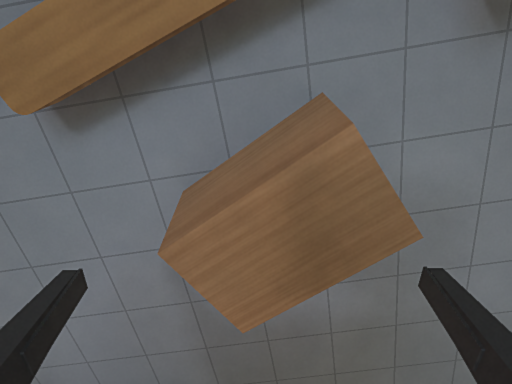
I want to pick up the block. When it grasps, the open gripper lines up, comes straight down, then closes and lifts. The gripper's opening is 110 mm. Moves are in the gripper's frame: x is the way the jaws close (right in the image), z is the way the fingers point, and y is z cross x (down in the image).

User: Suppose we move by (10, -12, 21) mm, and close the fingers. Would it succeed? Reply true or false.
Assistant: true

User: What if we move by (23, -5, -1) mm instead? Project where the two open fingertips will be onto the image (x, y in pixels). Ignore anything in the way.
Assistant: (154, 268) and (496, 266)

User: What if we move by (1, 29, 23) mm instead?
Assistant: (128, 293) and (384, 291)
